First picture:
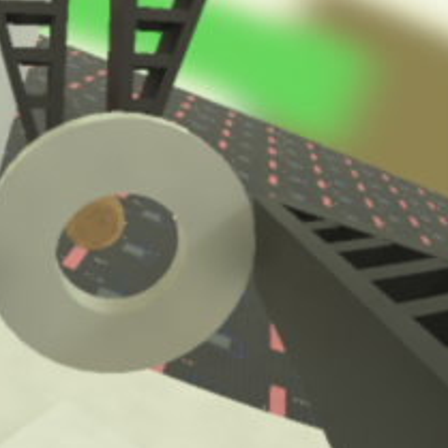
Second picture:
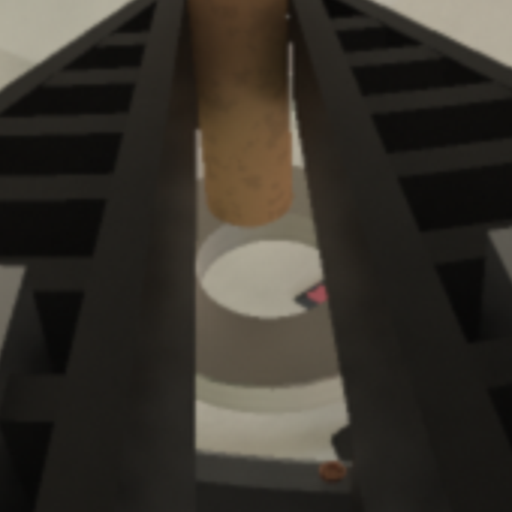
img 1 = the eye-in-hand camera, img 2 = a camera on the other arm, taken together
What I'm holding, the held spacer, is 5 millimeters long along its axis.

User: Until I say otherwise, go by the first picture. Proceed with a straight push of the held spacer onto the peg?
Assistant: Yes. It's lined up and straight, so slide it straight on.
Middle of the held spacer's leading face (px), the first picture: [117, 243]
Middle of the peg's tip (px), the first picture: [95, 223]
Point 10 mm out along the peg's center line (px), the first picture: [102, 246]
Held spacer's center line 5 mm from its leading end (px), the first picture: [121, 255]
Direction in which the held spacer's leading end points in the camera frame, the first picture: [-0.21, -0.20, 0.96]
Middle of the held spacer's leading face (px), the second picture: [271, 261]
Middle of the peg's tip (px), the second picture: [250, 205]
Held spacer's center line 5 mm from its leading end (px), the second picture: [273, 287]
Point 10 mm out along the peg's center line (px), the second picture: [253, 263]
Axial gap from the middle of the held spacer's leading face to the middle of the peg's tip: 9.6 mm
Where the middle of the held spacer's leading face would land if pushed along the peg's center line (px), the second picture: [269, 206]
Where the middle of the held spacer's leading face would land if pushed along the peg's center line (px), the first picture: [109, 222]
